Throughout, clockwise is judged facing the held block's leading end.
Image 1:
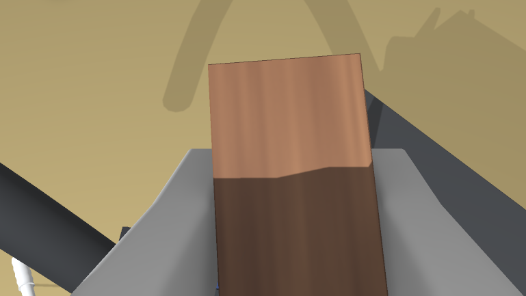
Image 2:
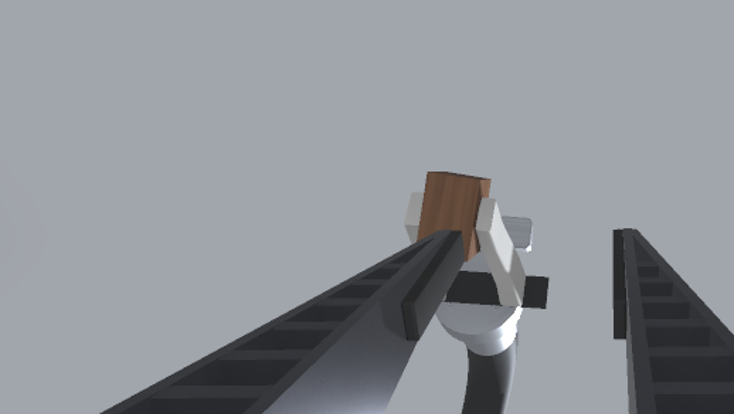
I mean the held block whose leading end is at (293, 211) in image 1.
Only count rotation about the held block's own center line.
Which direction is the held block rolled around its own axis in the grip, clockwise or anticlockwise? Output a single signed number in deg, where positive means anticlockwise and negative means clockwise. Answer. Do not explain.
-4.6

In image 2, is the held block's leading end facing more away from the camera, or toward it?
Toward
